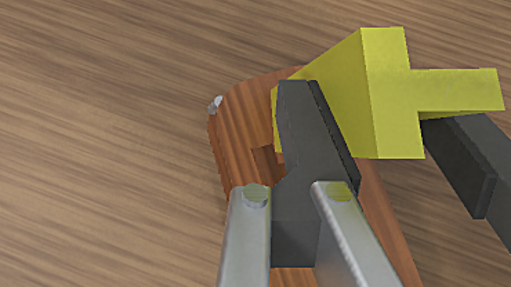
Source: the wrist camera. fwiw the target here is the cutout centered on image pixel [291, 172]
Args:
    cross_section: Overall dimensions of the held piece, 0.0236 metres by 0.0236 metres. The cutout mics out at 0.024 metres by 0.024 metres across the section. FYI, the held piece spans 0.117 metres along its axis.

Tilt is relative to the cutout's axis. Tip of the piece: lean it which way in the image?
Left
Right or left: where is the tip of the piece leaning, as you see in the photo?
right
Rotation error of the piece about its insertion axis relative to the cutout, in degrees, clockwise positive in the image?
+15
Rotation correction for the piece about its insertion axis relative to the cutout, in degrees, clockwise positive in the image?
-15
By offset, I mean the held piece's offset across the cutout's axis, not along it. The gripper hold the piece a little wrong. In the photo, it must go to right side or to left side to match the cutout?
Left side
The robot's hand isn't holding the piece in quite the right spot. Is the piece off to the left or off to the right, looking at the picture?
It's off to the right.
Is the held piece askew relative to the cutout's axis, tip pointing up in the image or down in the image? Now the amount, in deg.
1° up
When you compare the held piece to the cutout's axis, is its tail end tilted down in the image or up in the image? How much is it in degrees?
1° down
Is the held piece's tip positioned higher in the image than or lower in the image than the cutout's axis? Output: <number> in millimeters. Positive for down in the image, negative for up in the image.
-19.2
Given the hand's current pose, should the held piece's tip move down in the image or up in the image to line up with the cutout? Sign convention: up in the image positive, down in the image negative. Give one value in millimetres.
-19.2
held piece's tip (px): (302, 120)
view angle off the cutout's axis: 13°
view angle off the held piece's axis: 12°
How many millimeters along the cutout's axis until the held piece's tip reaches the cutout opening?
Hard to tell from nearly end-on: about 0 to 8 mm. A look from the side would settle it.
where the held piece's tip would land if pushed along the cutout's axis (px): (300, 120)
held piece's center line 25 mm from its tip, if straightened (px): (320, 115)
